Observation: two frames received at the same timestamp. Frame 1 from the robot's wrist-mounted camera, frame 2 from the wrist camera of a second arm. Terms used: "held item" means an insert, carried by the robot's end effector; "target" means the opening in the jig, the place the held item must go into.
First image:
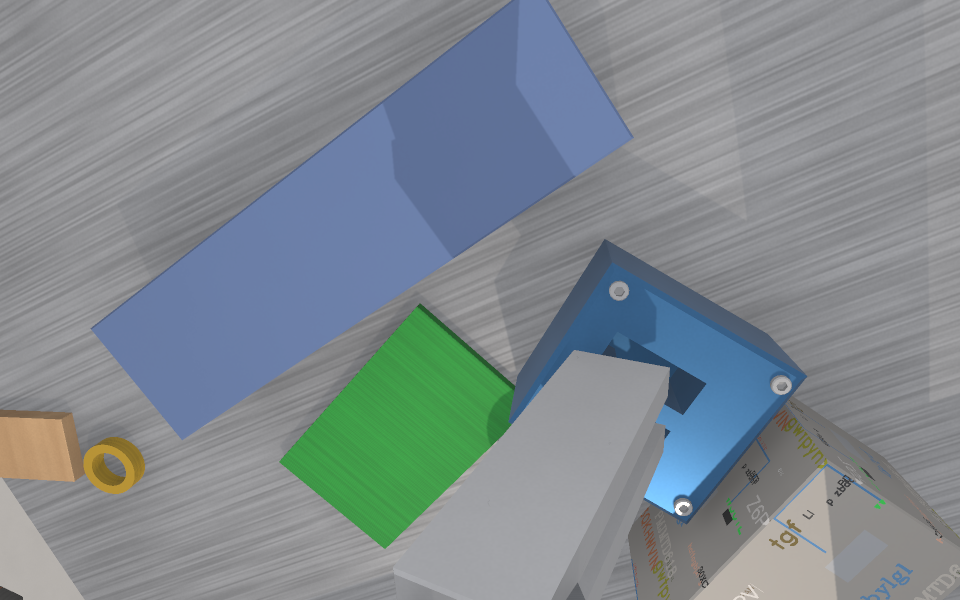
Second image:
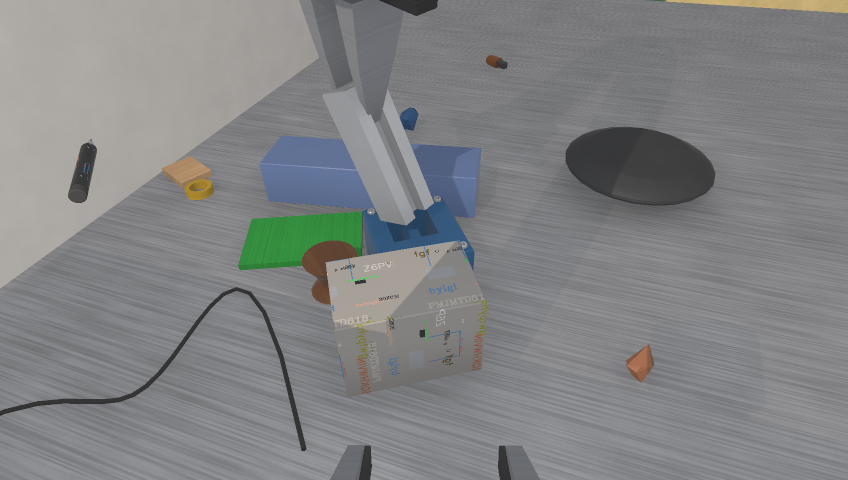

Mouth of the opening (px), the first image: [633, 398]
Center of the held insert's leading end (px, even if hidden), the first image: [619, 399]
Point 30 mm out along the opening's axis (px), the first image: [645, 449]
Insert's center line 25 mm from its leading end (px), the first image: [589, 447]
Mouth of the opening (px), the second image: [410, 224]
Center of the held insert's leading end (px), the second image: [407, 212]
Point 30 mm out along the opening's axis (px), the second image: [408, 185]
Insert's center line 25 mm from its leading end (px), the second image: [393, 179]
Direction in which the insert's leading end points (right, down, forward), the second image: [0.35, 0.82, 0.46]
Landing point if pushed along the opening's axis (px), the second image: [407, 219]
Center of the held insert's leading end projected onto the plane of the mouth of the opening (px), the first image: [617, 390]

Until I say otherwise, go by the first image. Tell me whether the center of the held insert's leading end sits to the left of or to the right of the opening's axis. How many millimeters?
4 mm left

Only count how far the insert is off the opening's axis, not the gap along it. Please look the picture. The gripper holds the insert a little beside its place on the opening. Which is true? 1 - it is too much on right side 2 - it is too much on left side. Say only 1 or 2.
2

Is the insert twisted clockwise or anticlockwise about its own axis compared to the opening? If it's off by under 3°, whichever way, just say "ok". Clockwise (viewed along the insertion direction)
Anticlockwise

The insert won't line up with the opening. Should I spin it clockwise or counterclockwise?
Spin it 30° clockwise.

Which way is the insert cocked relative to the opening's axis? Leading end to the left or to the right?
Right

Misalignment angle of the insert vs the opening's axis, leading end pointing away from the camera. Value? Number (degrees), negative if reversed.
-2

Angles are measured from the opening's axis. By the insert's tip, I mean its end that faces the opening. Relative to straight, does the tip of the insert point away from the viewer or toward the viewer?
toward

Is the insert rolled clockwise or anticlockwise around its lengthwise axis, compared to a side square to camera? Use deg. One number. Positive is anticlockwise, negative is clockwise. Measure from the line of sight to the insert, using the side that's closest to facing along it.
24

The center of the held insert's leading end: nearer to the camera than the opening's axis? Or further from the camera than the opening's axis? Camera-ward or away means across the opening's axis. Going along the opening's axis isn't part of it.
Nearer

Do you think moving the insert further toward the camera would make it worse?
Yes

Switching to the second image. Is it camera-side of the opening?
No.
